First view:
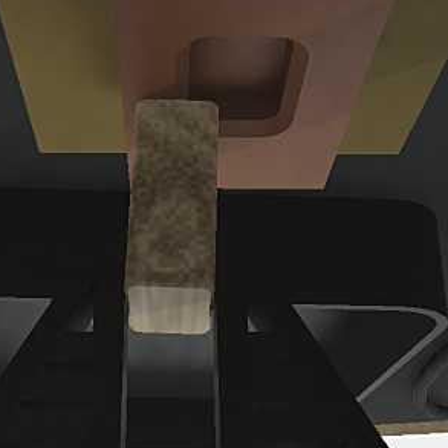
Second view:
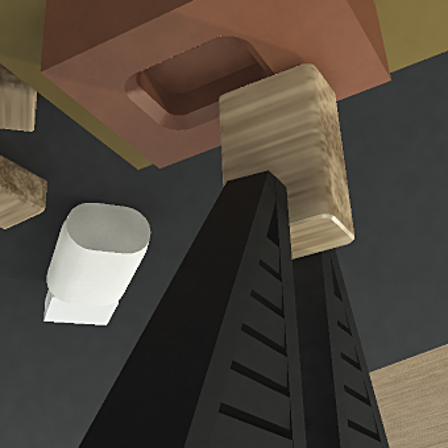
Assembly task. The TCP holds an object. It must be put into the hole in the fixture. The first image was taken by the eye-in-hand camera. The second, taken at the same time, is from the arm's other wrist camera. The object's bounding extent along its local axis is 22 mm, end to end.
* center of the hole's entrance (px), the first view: [237, 92]
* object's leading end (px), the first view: [177, 134]
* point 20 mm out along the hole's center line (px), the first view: [242, 264]
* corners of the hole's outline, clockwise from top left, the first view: [190, 46], [297, 46], [277, 131], [187, 130]
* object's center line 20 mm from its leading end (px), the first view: [170, 293]
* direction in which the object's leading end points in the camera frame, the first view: [0.04, -0.93, 0.37]
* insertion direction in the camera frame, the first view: [0.00, -0.94, 0.34]
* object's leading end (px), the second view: [277, 95]
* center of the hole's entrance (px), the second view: [202, 86]
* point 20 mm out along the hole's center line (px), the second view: [209, 218]
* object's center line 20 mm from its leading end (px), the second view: [289, 228]
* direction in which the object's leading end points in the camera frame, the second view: [-0.08, -0.90, 0.43]
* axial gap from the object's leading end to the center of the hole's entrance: 0.5 mm
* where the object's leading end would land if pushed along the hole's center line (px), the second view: [276, 93]
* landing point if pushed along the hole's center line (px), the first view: [177, 130]
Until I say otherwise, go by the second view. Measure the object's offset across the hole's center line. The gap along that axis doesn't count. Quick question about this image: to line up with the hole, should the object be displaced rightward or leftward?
It should be displaced leftward.
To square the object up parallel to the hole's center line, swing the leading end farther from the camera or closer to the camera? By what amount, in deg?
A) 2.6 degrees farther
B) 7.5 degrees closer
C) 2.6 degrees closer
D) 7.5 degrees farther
A
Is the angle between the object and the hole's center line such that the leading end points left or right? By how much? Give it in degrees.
right, 0.8 degrees
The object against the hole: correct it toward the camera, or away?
toward the camera
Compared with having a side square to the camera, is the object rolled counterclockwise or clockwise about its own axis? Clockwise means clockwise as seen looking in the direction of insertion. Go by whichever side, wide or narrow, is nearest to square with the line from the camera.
counterclockwise
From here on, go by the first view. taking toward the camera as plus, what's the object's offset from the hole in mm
-7.5 mm
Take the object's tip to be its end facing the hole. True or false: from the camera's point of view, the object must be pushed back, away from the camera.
False
